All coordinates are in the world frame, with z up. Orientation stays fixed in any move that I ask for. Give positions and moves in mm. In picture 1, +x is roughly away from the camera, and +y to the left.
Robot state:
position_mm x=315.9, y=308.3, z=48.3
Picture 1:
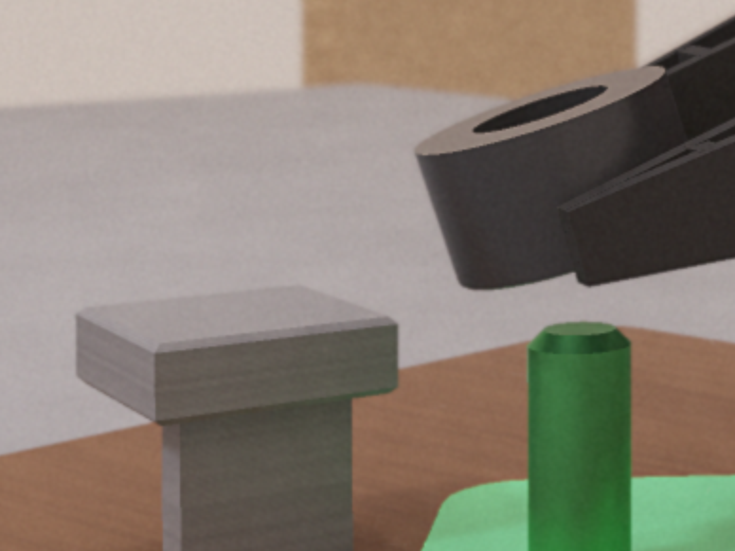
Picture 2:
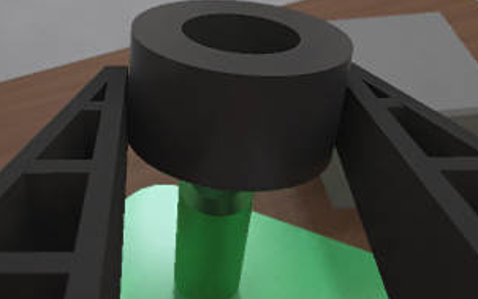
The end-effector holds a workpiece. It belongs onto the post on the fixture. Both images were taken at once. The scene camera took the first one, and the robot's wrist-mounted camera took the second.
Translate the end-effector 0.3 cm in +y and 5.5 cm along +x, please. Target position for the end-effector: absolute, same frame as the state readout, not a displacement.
x=370.9, y=311.3, z=48.3
